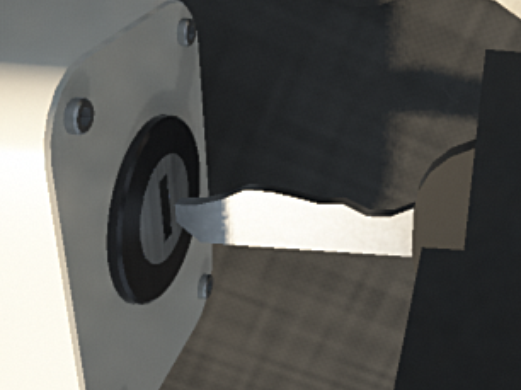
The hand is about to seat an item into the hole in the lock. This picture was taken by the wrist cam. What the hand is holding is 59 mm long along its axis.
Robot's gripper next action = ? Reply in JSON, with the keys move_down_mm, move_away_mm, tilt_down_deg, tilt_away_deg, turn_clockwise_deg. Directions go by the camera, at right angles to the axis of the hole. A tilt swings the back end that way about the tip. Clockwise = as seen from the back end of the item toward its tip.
{"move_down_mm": -0.1, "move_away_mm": 0.1, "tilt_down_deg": 0, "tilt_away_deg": 0, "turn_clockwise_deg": 0}
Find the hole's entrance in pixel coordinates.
(165, 208)
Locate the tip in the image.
(178, 209)
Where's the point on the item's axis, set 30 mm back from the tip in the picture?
(402, 225)
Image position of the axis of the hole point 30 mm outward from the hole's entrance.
(390, 223)
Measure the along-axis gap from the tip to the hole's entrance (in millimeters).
1.7 mm
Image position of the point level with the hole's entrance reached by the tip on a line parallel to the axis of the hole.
(165, 208)
